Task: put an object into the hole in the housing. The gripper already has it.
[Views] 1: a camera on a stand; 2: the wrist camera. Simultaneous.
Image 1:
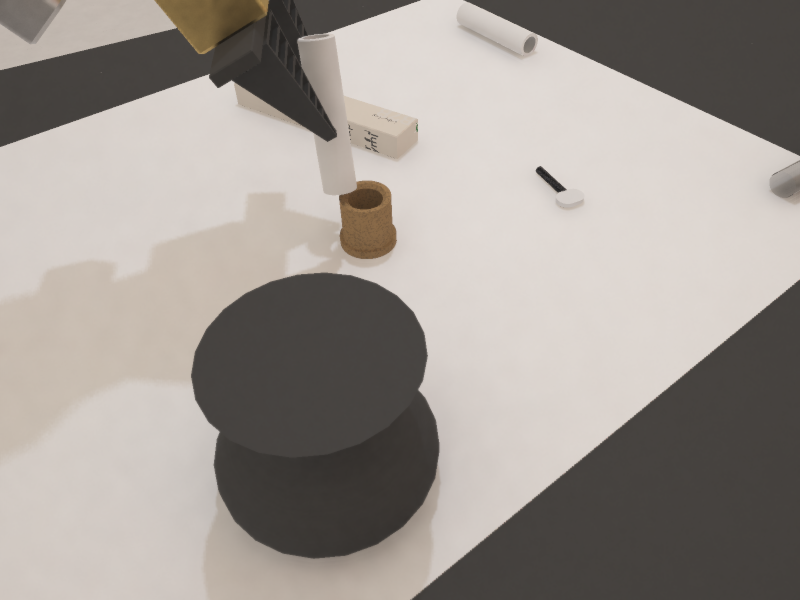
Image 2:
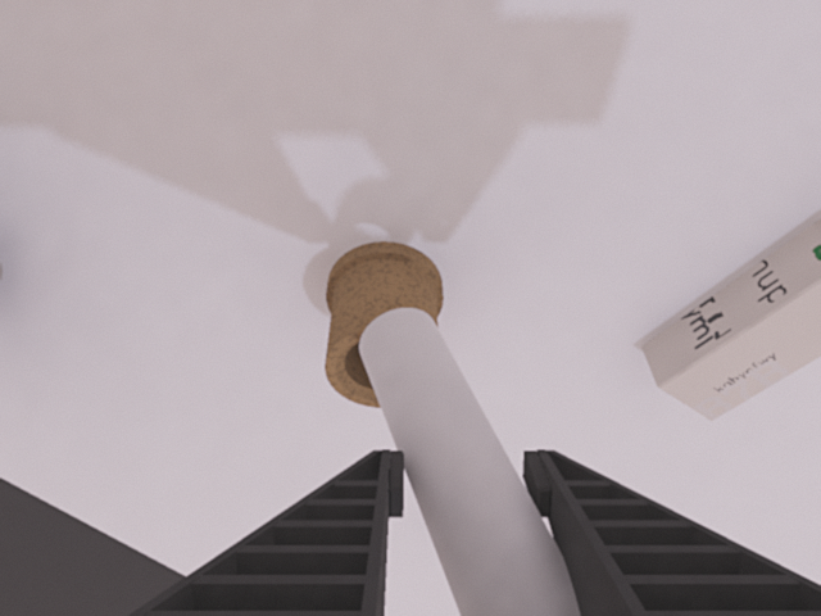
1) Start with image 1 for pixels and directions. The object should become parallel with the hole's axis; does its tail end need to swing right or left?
Right

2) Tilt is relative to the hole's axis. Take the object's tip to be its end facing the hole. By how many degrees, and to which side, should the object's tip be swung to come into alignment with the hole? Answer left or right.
3 degrees, left

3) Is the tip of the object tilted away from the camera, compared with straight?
No

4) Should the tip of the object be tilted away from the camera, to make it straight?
Yes

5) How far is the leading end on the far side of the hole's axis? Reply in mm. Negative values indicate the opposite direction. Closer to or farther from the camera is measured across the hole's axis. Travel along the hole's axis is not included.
4.2

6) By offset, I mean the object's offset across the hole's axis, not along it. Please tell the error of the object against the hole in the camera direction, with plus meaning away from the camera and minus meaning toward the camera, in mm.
+4.2 mm
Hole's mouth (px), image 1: (365, 196)
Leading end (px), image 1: (340, 189)
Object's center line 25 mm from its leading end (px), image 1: (332, 143)
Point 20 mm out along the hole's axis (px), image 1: (362, 164)
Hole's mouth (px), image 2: (382, 370)
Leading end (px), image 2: (398, 340)
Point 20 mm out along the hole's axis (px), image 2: (380, 438)
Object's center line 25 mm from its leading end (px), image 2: (435, 420)
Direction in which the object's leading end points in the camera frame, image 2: [-0.30, -0.59, 0.75]
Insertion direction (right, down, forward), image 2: [-0.01, -0.66, 0.75]
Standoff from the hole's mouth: 2.8 mm
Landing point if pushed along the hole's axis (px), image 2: (398, 331)
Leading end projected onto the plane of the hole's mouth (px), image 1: (340, 193)
